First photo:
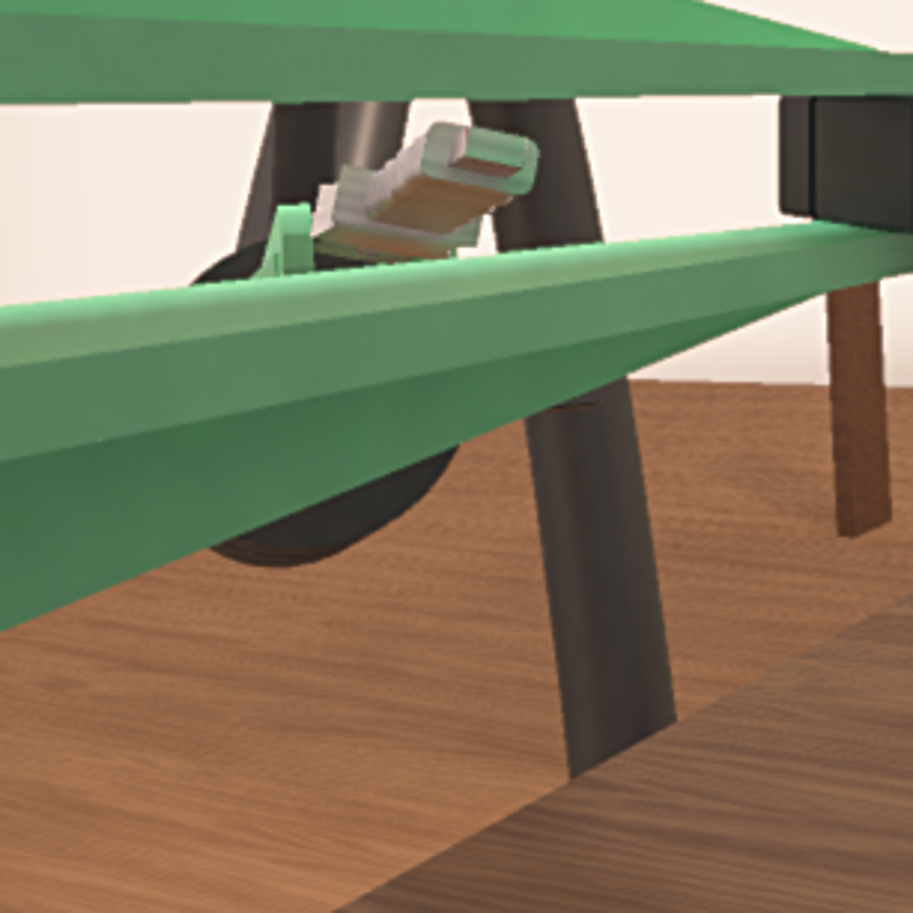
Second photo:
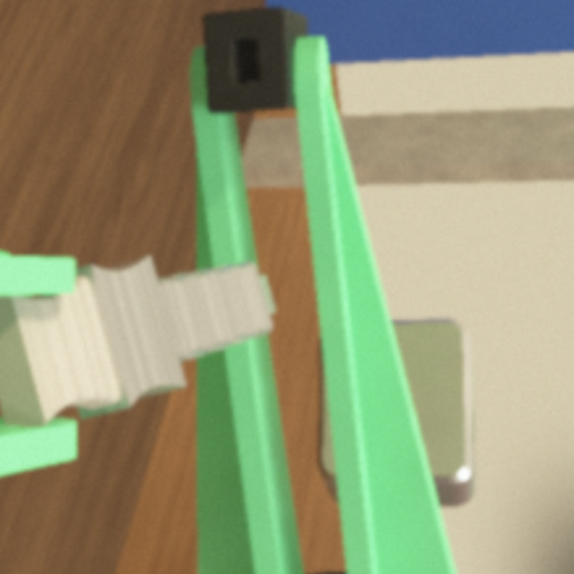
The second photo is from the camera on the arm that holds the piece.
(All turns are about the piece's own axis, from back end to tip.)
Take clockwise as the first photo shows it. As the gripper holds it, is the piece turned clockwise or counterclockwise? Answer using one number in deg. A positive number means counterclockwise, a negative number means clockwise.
-14.1
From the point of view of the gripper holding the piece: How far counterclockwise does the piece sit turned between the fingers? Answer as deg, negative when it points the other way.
14.1
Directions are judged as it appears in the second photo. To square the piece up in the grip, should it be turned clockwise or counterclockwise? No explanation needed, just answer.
clockwise
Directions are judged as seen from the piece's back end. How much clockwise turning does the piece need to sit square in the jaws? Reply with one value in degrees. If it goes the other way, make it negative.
14.1
